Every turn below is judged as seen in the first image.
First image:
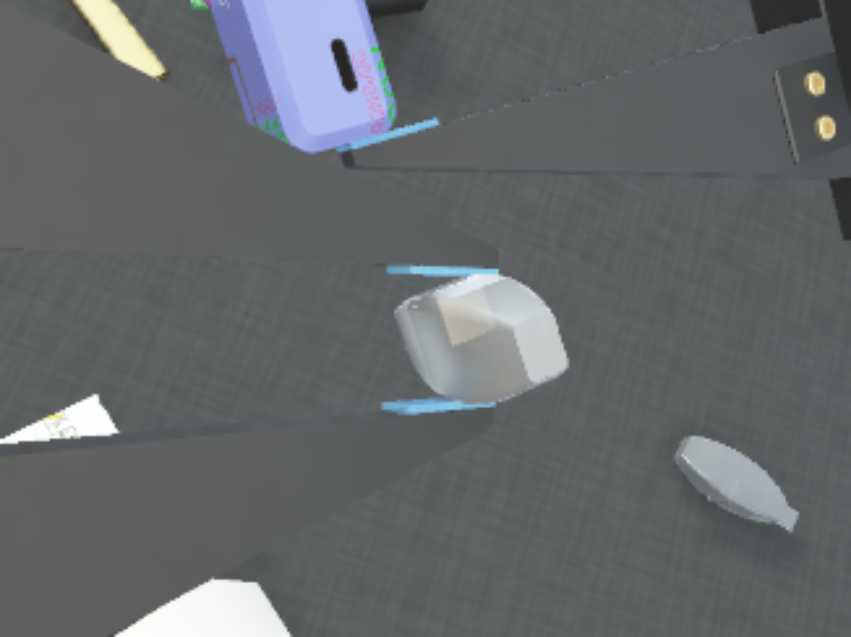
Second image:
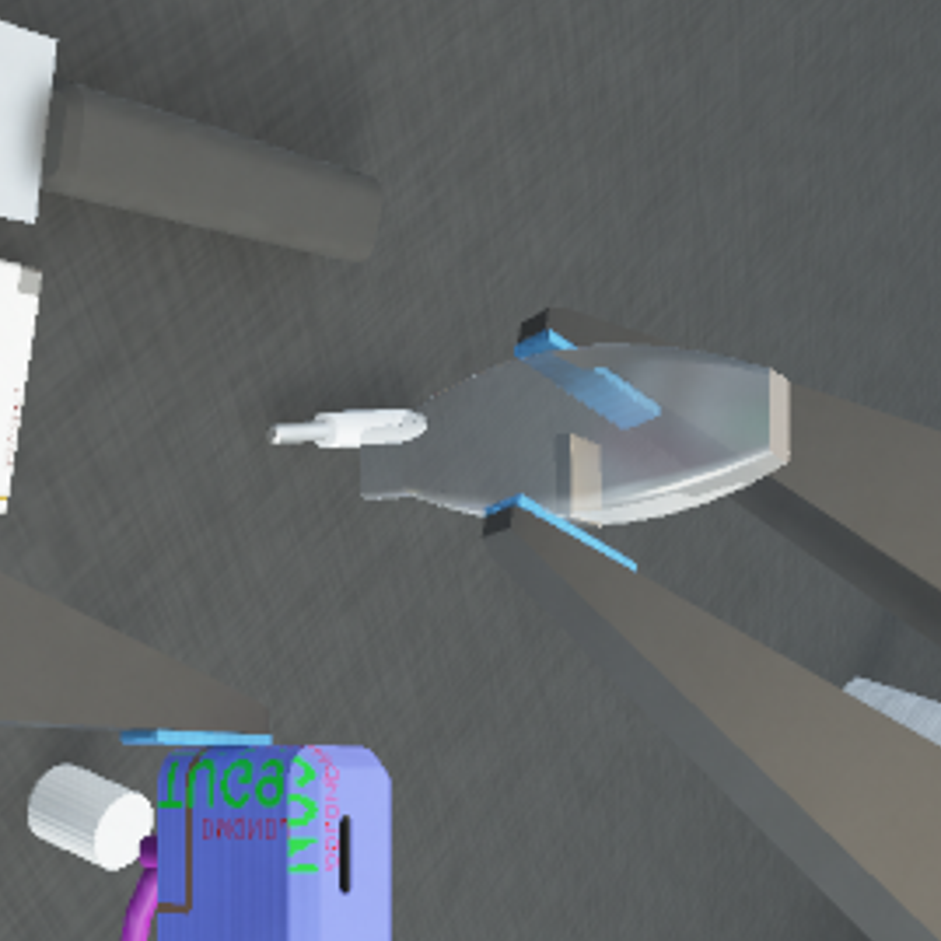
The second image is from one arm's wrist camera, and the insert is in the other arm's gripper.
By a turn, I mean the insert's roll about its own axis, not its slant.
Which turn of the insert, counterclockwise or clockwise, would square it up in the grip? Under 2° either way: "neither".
clockwise
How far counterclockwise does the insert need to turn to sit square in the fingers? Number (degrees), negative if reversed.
-21
